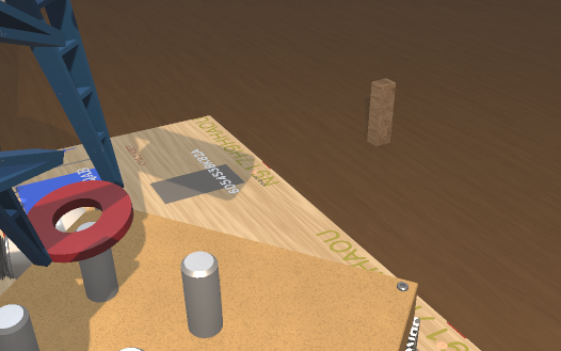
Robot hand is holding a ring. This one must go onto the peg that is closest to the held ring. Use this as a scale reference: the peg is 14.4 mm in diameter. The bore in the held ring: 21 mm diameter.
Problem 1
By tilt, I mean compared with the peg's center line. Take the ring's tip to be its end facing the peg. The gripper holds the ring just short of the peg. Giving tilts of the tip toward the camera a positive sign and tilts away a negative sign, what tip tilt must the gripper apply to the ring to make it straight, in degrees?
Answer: +2°
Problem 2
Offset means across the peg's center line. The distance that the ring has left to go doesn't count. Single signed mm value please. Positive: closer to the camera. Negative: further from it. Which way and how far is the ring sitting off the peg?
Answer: -3.4
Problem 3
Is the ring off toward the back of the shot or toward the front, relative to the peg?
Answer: Toward the back
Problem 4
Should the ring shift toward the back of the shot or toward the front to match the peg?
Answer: Toward the front
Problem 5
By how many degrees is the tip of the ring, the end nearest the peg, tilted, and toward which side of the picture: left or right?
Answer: 5° to the right
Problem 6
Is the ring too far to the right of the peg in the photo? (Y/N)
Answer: N
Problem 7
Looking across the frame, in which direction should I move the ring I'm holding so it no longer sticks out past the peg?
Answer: To the right.
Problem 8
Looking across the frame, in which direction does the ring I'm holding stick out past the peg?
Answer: To the left.
